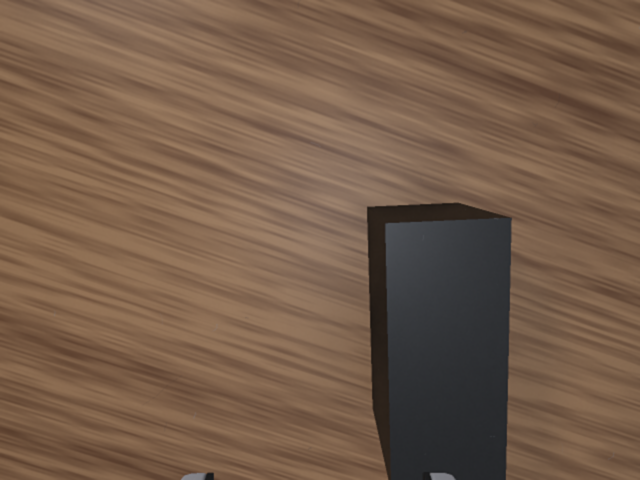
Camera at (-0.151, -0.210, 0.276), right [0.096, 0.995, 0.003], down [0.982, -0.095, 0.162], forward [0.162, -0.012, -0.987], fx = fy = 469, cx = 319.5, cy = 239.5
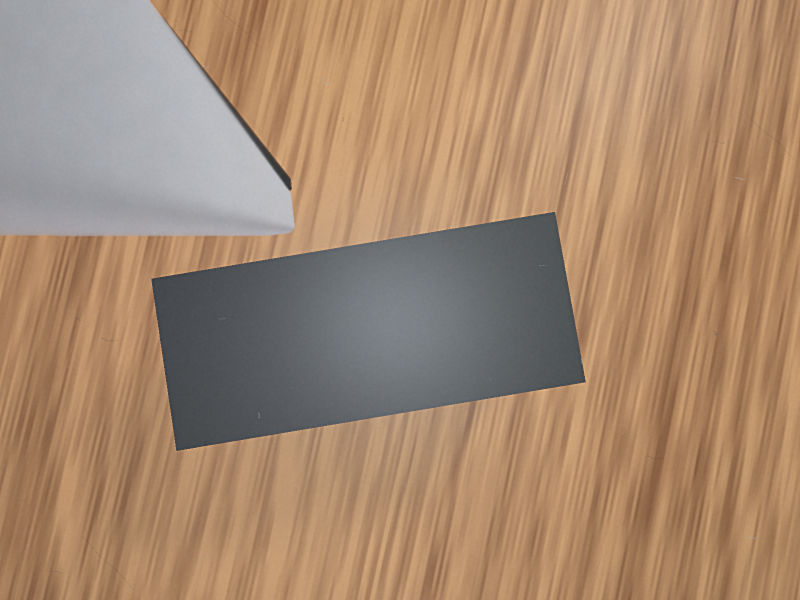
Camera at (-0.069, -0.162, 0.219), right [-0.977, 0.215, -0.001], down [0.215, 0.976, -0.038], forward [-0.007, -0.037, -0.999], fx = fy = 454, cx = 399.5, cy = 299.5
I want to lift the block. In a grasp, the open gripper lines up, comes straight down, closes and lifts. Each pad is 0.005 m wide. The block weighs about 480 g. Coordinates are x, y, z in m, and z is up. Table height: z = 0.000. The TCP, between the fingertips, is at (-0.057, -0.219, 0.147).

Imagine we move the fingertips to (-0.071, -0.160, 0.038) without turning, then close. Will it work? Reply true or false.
true
